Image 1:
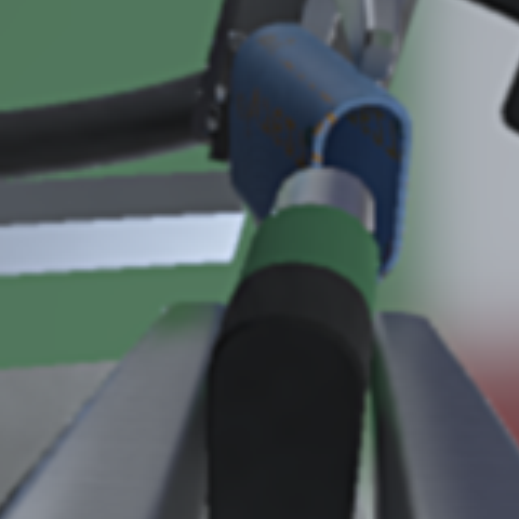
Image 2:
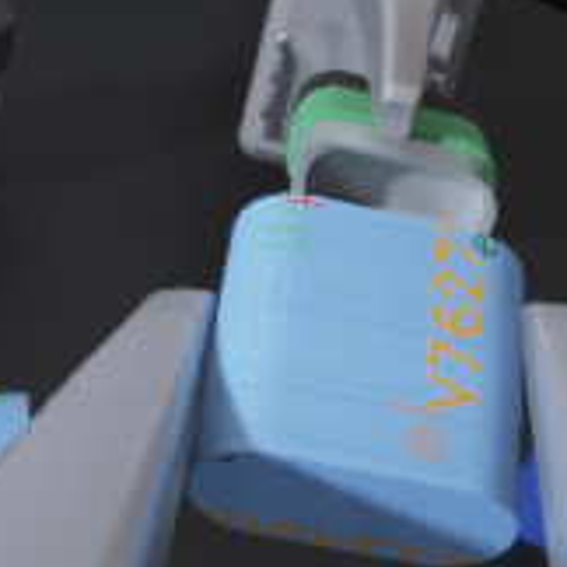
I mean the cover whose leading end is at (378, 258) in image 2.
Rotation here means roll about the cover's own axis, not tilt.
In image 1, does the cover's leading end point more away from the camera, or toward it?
toward
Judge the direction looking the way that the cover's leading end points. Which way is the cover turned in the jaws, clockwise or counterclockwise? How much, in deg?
clockwise, 13°
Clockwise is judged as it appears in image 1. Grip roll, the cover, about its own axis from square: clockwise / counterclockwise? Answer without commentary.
counterclockwise
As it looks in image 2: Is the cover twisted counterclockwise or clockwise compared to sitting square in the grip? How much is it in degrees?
clockwise, 13°
